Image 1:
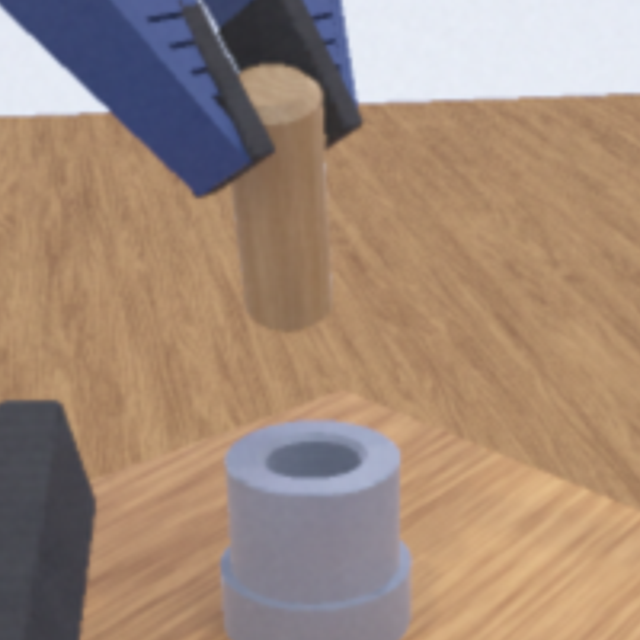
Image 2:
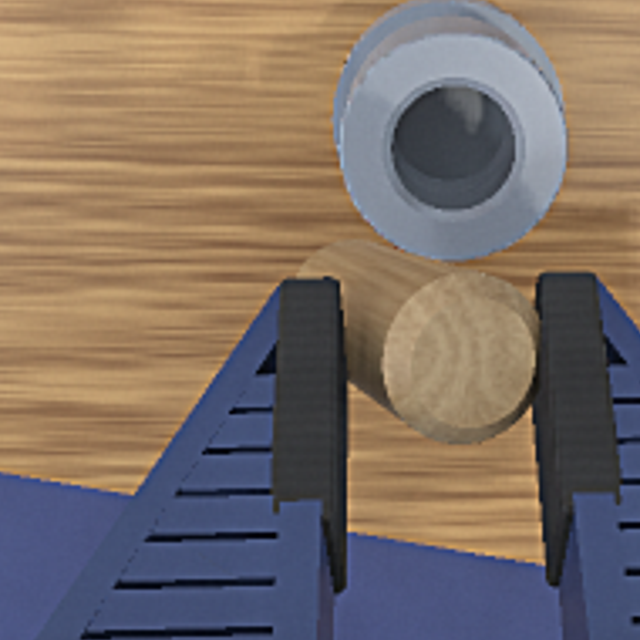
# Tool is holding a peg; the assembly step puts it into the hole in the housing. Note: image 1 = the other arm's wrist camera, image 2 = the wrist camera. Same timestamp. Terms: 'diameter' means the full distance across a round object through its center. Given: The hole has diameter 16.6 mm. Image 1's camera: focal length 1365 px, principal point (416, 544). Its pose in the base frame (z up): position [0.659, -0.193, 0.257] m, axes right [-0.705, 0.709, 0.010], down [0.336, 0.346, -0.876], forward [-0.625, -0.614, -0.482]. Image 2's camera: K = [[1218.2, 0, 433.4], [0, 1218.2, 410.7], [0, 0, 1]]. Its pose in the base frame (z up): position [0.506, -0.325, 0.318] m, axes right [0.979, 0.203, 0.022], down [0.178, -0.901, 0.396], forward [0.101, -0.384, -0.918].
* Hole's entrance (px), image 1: (312, 454)
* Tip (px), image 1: (290, 310)
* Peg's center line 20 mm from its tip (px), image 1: (281, 216)
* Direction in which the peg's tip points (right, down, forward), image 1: [0.00, 0.66, 0.75]
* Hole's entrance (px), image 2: (454, 151)
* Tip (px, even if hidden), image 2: (349, 302)
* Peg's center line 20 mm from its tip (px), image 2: (395, 325)
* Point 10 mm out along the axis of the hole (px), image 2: (457, 167)
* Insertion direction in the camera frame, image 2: [-0.02, -0.40, 0.92]
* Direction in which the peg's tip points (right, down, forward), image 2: [-0.31, -0.20, 0.93]
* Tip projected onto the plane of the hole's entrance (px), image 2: (354, 258)
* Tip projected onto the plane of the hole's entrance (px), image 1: (293, 410)
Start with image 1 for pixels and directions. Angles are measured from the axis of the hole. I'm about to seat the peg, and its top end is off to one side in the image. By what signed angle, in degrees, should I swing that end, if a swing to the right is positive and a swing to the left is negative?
2°
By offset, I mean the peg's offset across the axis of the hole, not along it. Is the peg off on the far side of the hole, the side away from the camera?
Yes
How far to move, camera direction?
19.6 mm toward the camera.
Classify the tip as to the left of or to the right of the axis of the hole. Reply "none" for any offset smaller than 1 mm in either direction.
Left
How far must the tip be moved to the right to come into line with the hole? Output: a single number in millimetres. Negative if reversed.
3.2
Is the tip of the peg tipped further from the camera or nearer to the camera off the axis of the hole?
Further
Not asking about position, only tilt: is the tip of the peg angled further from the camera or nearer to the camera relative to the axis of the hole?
Further
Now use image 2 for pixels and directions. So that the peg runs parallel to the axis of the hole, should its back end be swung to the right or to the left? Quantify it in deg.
Left, 17 degrees
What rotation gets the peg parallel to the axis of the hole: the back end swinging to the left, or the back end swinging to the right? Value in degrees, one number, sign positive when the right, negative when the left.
-17
